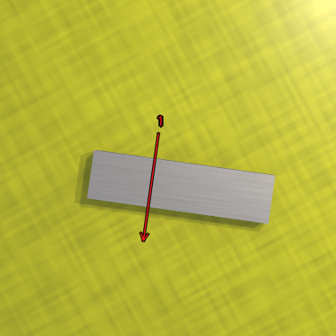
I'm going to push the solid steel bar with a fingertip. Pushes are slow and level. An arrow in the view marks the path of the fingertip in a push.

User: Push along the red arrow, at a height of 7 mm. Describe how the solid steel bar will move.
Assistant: It slides, and turns counterclockwise by about 55° (seen from above).
